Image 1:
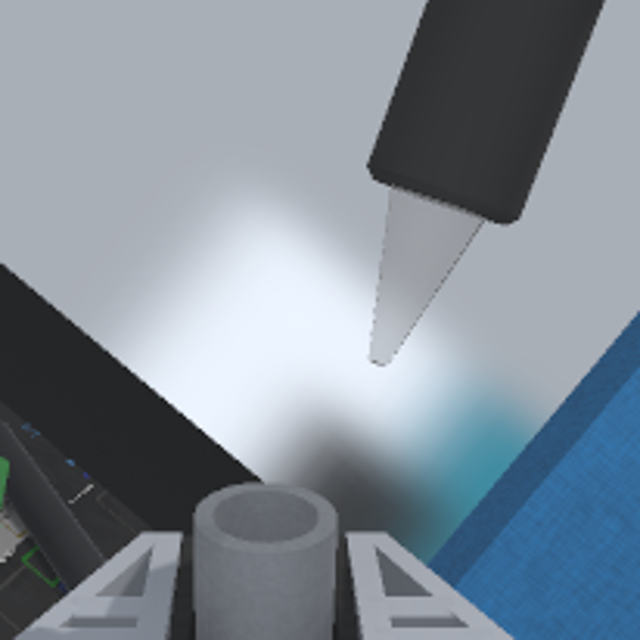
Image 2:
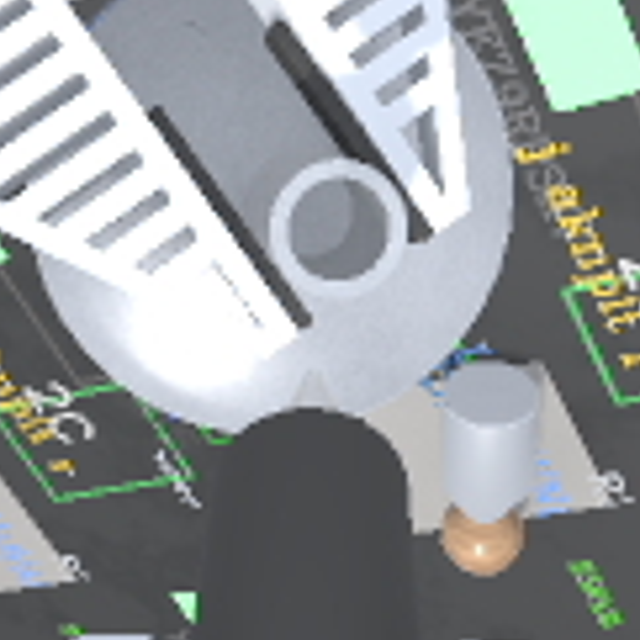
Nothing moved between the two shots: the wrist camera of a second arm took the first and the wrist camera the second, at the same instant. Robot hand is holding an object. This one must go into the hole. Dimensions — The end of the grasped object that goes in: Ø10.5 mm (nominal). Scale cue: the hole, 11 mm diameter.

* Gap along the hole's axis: 14.1 mm

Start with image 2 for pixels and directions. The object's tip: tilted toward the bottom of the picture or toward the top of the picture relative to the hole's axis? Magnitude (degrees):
16° up

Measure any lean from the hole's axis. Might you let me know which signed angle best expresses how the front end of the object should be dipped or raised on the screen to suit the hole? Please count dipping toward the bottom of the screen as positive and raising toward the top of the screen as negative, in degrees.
+16°

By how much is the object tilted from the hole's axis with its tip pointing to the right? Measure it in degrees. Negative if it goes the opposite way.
+11

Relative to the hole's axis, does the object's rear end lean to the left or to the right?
Left
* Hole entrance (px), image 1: x=265, y=515
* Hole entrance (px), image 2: x=338, y=229
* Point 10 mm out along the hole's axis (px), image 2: x=359, y=241
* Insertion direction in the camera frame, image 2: [-0.21, -0.11, 0.97]
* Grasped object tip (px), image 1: x=377, y=363
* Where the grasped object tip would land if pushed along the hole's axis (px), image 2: x=287, y=353
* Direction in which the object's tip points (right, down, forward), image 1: [-0.33, 0.93, 0.12]
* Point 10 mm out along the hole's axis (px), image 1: x=267, y=425
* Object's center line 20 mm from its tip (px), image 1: x=444, y=186
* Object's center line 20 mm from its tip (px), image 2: x=309, y=498

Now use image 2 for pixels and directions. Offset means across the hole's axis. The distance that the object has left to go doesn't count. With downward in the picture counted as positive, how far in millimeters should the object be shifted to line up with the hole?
-12.9 mm
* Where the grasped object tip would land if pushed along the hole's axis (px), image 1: x=371, y=482
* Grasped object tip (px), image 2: x=313, y=381
